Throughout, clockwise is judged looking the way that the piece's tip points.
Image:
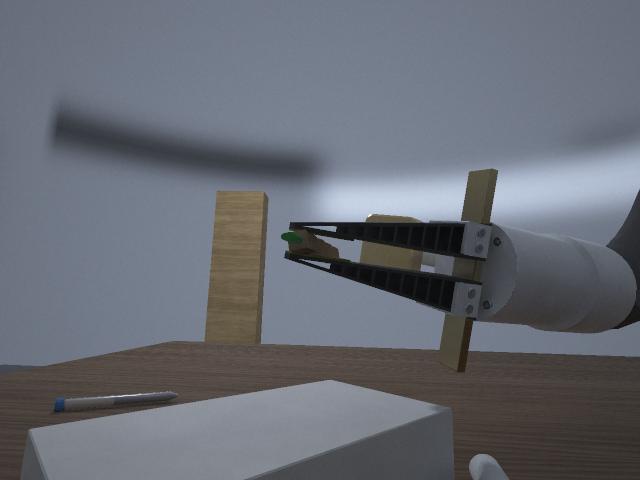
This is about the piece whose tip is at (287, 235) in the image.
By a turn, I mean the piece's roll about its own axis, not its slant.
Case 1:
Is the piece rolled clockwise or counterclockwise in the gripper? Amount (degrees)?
clockwise, 19 degrees
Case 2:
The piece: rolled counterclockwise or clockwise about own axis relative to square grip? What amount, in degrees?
clockwise, 19 degrees
